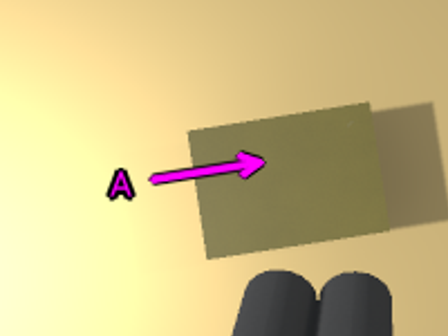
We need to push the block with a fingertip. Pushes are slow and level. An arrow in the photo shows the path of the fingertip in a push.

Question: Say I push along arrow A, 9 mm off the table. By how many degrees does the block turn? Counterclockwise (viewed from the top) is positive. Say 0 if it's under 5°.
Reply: -10
